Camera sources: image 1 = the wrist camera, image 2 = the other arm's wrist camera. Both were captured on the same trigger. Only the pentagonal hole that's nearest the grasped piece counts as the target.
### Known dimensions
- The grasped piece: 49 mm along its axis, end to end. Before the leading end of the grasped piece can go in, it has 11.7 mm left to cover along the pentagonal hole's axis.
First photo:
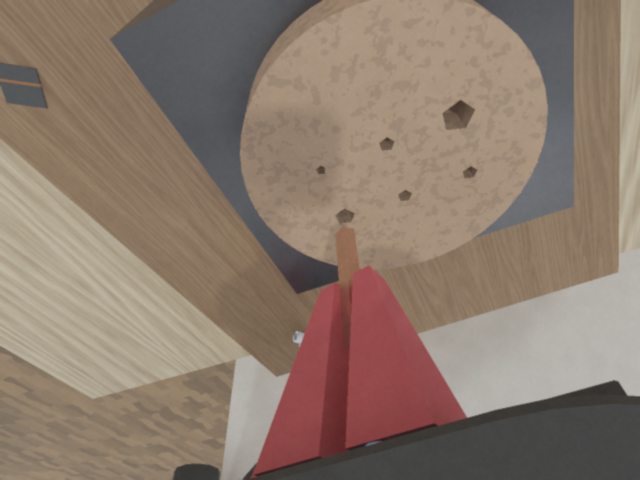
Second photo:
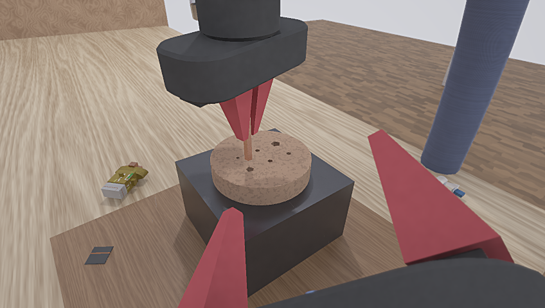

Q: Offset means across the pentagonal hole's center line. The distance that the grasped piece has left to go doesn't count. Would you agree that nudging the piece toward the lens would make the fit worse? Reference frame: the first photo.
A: Yes

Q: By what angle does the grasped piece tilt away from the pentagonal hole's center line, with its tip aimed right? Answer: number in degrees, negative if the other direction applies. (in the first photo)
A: 1

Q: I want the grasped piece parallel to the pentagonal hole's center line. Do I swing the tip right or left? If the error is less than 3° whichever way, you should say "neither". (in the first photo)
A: neither

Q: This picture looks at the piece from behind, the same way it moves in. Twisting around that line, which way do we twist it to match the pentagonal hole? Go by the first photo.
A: Clockwise.

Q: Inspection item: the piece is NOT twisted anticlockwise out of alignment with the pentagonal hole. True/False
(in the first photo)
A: False
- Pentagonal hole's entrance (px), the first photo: (345, 217)
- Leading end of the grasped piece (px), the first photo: (345, 233)
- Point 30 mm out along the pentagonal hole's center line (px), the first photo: (352, 272)
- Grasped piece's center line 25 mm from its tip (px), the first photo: (351, 284)
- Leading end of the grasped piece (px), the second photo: (248, 158)
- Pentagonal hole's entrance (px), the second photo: (250, 169)
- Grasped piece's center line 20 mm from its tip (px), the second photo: (247, 141)
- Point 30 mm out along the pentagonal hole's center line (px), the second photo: (249, 143)
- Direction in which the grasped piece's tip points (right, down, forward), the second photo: [0.00, 0.83, 0.56]
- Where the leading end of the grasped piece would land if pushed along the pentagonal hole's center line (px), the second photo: (248, 168)
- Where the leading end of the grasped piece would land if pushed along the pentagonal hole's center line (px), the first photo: (343, 214)
